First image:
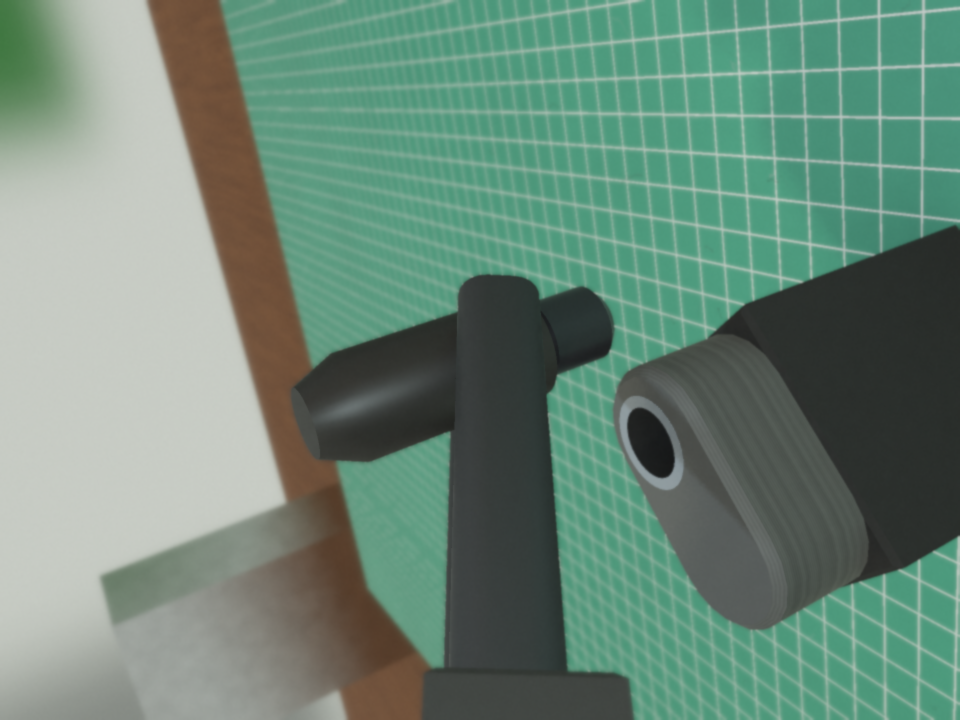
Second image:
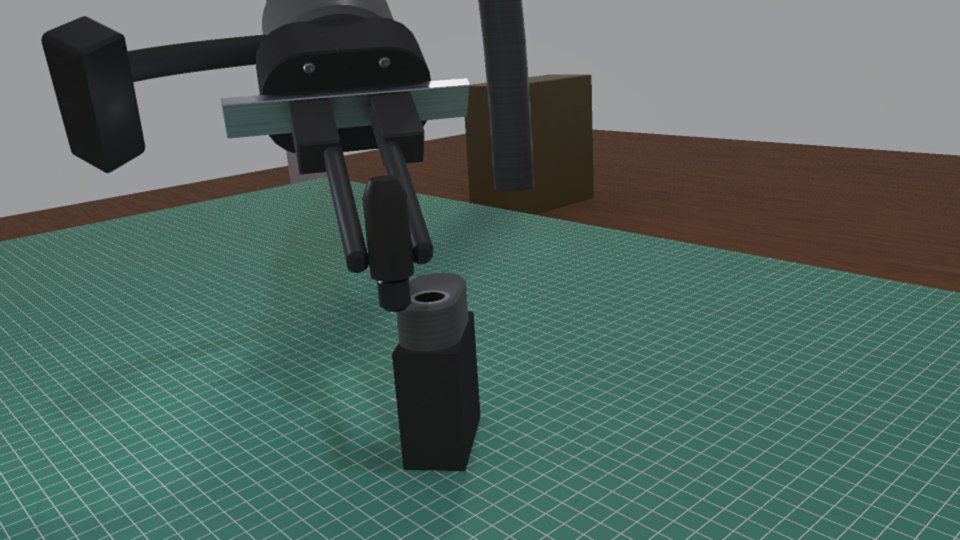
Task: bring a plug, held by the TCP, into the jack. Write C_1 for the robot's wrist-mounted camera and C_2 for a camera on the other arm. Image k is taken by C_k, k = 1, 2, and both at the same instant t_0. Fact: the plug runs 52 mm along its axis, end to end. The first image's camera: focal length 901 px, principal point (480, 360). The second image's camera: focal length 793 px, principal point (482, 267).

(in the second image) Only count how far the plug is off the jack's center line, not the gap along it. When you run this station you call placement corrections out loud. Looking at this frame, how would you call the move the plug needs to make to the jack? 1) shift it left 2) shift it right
2
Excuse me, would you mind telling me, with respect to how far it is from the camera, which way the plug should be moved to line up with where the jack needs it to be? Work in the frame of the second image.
Farther from the camera
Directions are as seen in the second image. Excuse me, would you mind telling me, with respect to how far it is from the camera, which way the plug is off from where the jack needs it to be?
Too near the camera
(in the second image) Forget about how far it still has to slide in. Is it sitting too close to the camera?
Yes
